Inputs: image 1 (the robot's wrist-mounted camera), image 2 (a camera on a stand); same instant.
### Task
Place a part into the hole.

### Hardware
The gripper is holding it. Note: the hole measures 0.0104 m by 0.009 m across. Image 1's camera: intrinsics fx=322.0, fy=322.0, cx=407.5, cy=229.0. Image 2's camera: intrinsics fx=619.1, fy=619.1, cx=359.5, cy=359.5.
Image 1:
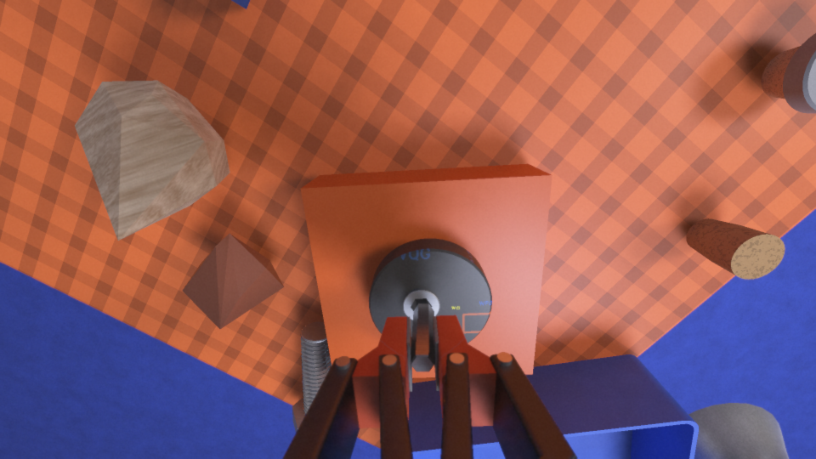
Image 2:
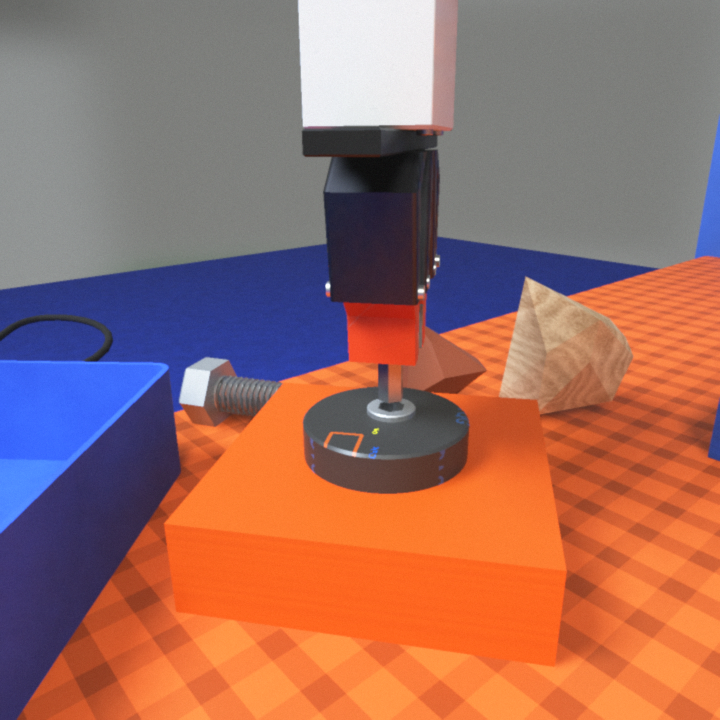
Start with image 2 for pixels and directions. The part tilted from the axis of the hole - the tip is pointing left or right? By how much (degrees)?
right, 1.1°
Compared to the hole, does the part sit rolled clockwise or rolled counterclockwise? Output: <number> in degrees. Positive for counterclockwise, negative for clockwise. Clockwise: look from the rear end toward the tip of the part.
-0.6
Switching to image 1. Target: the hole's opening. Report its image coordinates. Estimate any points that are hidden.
(421, 306)
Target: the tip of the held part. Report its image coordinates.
(423, 310)
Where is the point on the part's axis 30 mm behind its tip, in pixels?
(422, 358)
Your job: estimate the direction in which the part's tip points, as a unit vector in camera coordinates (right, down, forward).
[0.06, -0.37, 0.93]
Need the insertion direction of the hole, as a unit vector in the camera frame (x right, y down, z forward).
[0.02, -0.35, 0.94]
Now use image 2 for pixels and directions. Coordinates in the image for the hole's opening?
(391, 406)
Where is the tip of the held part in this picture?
(390, 399)
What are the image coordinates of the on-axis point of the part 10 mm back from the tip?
(390, 373)
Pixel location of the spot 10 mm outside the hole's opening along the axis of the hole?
(391, 381)
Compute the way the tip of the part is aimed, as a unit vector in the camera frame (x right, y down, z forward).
[0.03, 0.96, 0.29]
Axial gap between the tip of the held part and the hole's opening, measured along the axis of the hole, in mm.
3 mm
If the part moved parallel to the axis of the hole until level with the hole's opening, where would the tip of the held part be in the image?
(390, 407)
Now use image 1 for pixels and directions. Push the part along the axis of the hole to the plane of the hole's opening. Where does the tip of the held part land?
(423, 306)
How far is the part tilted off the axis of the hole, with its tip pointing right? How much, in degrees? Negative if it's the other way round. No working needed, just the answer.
2.7
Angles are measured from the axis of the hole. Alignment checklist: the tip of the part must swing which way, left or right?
left
